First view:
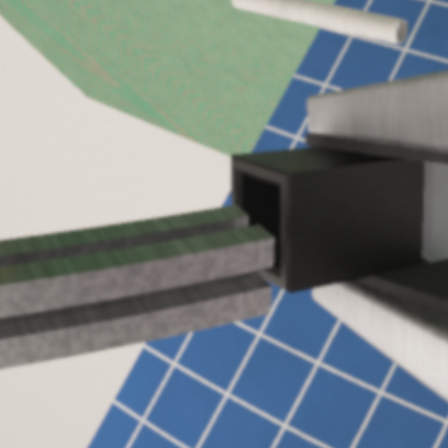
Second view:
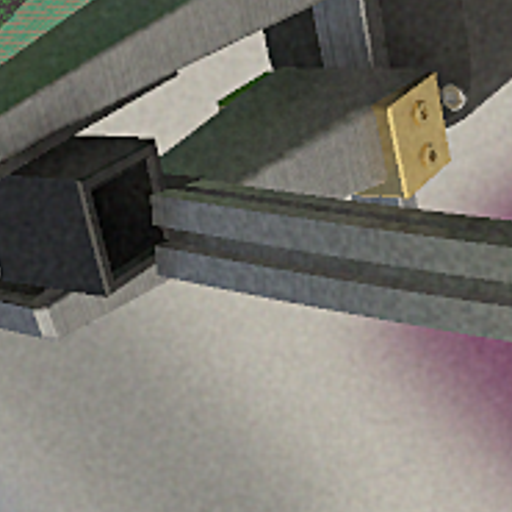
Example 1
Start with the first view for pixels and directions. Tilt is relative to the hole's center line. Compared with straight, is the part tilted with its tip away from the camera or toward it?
It's tilted with its tip toward the camera.

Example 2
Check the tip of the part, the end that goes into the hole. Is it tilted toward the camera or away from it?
Toward the camera

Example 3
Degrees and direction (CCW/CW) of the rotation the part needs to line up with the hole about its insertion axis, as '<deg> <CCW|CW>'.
10.6 CCW

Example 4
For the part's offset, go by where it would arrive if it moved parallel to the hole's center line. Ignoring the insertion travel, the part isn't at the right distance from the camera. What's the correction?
Move it farther from the camera.

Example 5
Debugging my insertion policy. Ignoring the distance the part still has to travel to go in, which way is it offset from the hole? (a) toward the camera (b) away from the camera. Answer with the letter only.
a

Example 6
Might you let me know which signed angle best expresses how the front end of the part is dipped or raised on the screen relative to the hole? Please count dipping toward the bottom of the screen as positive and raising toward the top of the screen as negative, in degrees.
-2.2°

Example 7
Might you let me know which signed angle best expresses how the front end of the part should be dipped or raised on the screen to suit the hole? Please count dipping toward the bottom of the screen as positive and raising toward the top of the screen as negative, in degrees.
+2.2°

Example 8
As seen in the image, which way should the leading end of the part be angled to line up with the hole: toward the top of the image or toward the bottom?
bottom

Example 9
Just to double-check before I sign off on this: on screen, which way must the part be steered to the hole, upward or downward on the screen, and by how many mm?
Upward, 4.4 mm
